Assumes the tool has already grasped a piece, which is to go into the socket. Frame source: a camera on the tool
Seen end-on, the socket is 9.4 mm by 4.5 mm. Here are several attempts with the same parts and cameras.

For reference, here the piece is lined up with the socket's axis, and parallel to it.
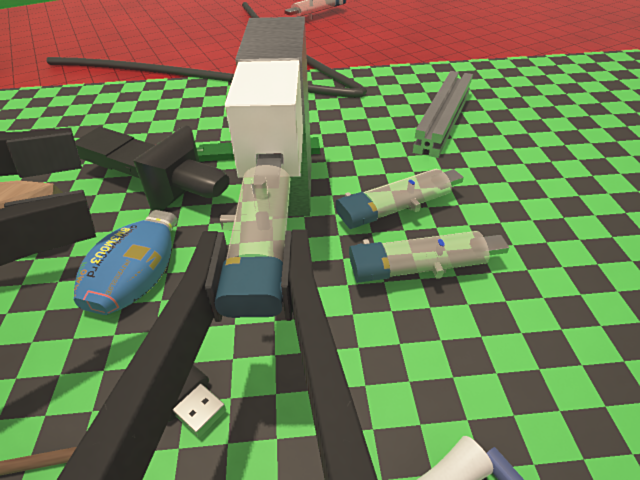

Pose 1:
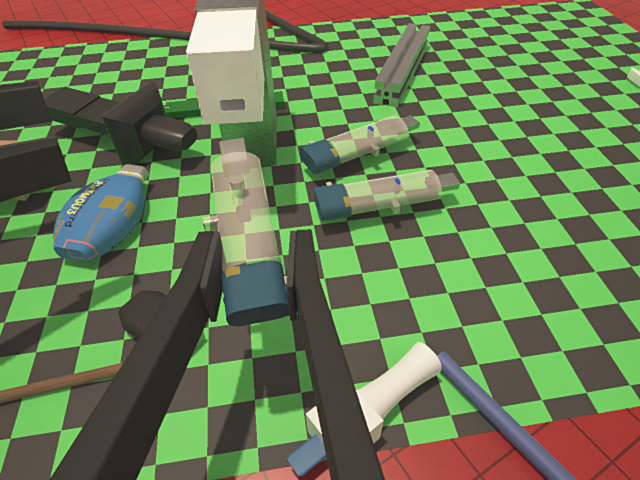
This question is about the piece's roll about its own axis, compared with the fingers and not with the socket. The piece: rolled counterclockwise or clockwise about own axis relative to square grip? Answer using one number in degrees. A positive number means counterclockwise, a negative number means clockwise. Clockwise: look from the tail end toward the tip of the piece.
-1

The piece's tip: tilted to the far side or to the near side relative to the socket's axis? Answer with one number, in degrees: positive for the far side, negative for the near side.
-6

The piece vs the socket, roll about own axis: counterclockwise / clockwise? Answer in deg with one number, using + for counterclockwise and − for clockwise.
0

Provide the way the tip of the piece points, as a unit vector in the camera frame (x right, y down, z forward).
[-0.21, -0.80, 0.55]

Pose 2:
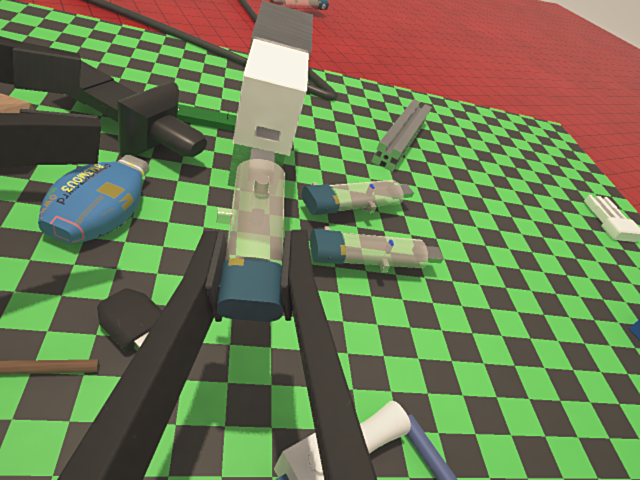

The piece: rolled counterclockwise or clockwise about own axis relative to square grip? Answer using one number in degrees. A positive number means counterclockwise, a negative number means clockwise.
-13

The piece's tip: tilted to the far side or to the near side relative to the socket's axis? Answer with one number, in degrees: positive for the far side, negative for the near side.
-4

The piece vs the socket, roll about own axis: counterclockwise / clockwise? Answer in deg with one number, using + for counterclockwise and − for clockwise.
3

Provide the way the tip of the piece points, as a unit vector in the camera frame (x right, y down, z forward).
[-0.04, -0.74, 0.67]

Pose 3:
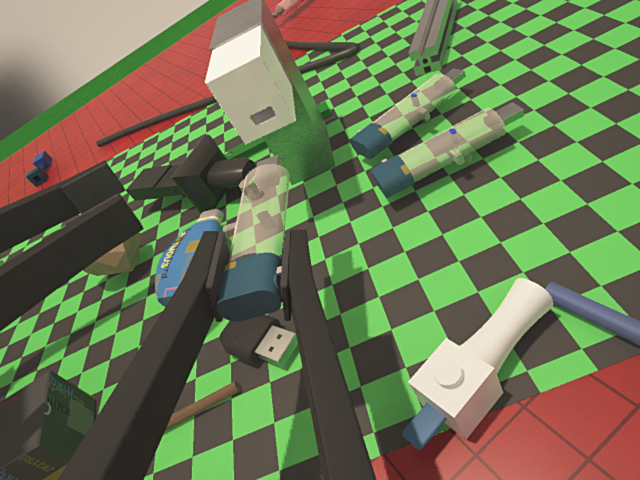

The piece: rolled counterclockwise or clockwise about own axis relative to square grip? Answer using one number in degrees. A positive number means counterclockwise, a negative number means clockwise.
21

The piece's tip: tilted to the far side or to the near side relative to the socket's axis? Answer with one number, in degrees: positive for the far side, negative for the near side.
-3

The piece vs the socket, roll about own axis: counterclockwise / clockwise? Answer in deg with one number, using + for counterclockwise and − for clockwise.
-2

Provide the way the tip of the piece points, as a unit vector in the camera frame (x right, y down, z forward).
[0.00, -0.68, 0.73]

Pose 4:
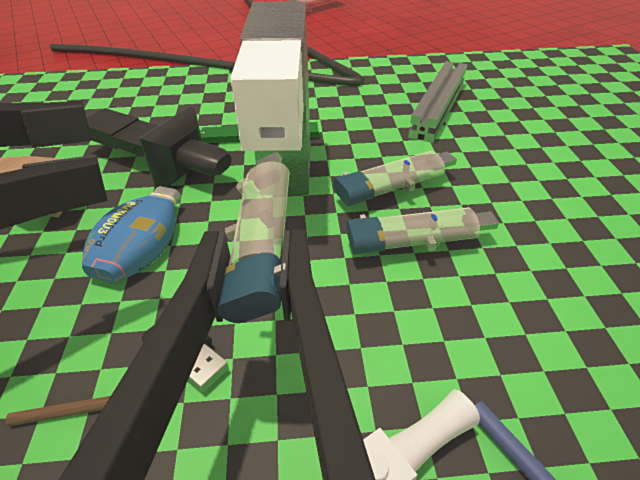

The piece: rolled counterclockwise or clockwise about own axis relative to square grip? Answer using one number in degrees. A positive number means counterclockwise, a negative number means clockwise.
28

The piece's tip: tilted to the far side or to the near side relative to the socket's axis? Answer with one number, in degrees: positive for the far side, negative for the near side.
-2

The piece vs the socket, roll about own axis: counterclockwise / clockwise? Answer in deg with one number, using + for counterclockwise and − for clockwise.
28

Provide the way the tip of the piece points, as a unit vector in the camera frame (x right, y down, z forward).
[0.00, -0.70, 0.71]

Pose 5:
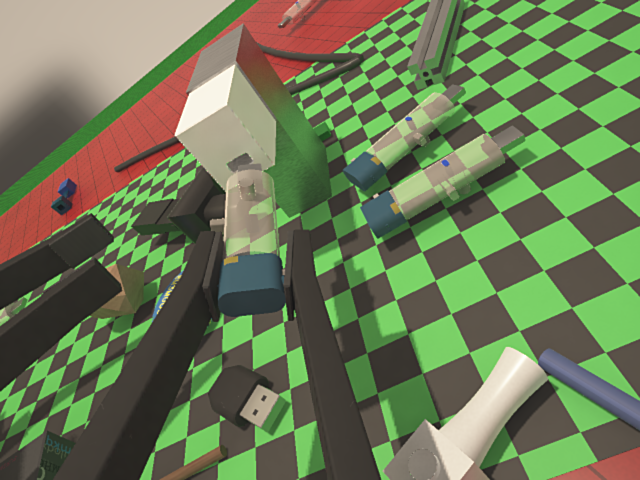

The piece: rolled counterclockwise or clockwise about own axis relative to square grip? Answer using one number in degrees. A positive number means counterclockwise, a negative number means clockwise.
0

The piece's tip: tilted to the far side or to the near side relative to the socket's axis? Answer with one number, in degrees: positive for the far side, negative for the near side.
2

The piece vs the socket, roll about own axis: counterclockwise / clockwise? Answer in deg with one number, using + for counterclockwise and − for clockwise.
-29

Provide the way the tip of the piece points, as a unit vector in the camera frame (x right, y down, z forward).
[-0.12, -0.64, 0.76]

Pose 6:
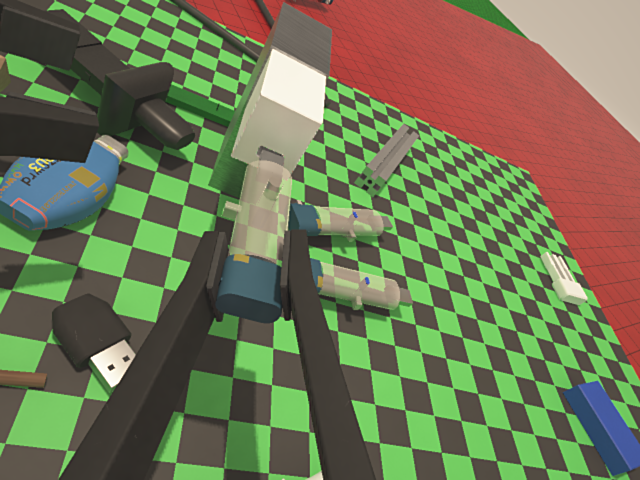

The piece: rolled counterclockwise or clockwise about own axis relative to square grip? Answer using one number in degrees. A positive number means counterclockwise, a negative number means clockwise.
-25

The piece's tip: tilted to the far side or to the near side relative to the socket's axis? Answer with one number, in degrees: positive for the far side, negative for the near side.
0

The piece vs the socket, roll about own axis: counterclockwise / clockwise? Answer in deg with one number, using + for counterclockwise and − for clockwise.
4

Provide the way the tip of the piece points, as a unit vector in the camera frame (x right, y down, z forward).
[0.02, -0.72, 0.69]
